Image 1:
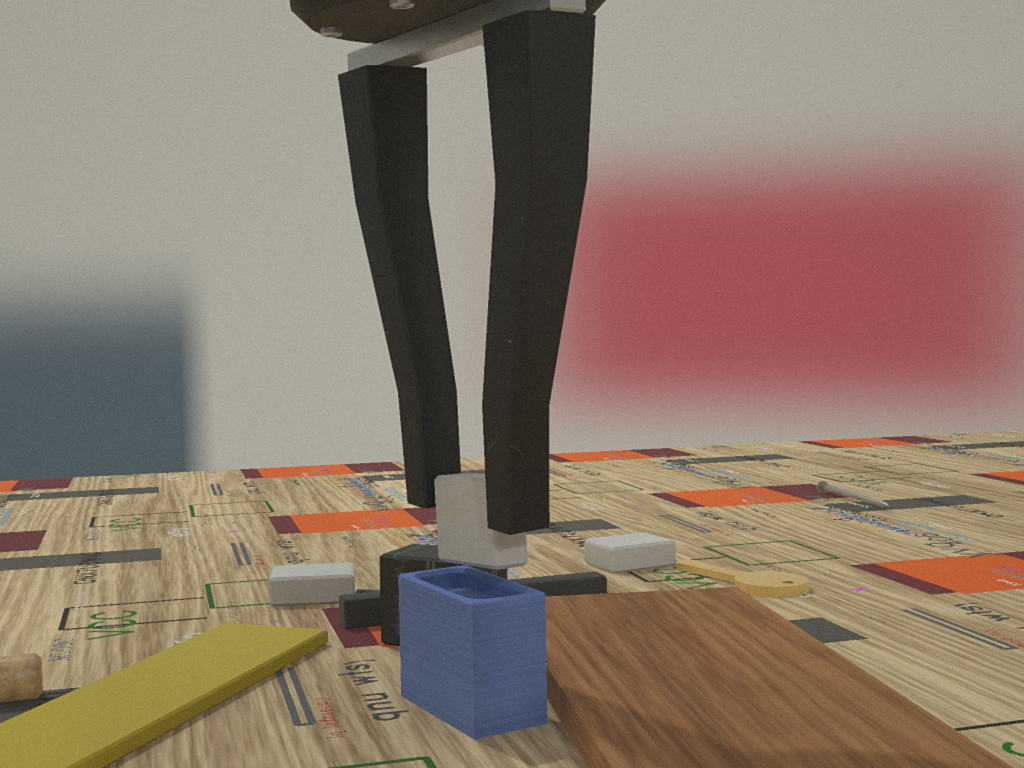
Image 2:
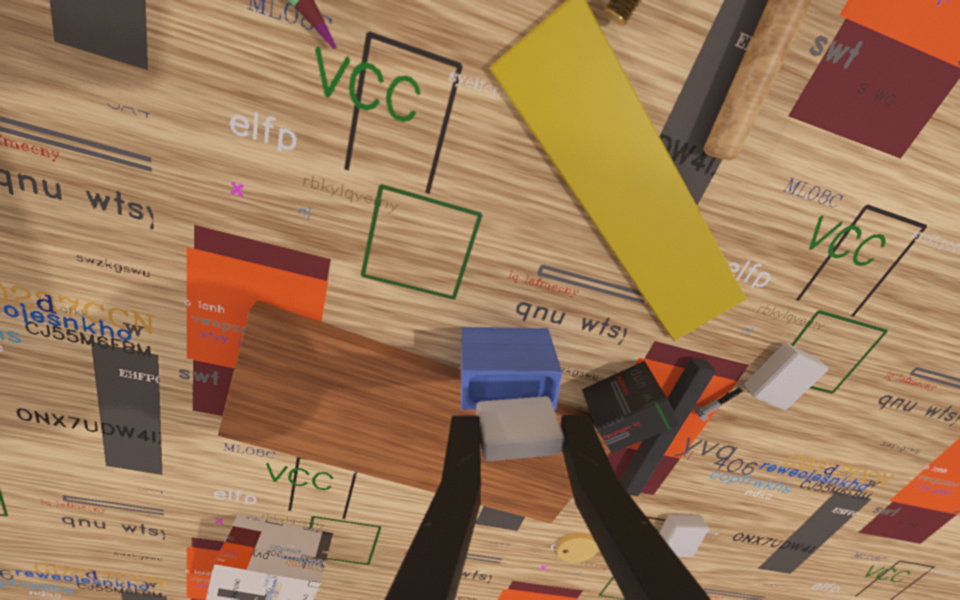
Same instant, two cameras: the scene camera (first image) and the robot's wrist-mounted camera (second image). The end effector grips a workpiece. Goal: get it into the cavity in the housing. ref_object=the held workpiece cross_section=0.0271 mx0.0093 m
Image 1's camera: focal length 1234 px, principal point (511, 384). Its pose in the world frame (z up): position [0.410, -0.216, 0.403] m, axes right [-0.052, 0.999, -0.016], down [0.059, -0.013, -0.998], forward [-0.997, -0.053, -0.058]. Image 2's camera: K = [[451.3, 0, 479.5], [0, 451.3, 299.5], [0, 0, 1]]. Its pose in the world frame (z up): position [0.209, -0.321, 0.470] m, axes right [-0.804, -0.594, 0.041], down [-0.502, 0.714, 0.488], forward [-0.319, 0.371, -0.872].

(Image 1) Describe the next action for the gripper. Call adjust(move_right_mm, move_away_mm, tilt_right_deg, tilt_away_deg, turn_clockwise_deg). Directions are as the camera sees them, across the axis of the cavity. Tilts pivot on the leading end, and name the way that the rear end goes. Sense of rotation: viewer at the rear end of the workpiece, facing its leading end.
adjust(-3.1, -2.4, 2, -4, 2)

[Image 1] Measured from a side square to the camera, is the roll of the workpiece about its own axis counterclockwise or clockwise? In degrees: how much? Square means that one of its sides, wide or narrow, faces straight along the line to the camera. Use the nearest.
30.8 degrees counterclockwise
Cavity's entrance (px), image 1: (469, 582)
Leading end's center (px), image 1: (482, 563)
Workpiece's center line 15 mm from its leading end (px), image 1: (478, 498)
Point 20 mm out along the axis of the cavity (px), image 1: (467, 496)
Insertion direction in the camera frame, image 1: [0.02, 1.00, 0.06]
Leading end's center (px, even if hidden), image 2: (512, 406)
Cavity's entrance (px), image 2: (510, 391)
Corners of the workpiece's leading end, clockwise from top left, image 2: (478, 401), (546, 396), (545, 411), (478, 417)
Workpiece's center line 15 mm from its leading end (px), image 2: (520, 437)
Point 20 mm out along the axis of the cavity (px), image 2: (516, 431)
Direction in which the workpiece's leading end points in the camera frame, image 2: [-0.13, -0.49, 0.86]
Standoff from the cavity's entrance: 3.9 mm
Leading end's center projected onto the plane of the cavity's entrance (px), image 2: (511, 399)
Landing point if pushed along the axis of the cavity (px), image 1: (482, 580)

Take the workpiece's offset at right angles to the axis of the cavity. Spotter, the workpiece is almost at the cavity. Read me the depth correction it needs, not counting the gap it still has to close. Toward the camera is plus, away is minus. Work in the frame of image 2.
+3.9 mm

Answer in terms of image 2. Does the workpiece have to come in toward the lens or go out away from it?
in

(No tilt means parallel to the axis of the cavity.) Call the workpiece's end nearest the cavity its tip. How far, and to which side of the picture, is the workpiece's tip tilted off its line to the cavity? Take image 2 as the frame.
4.8° to the left
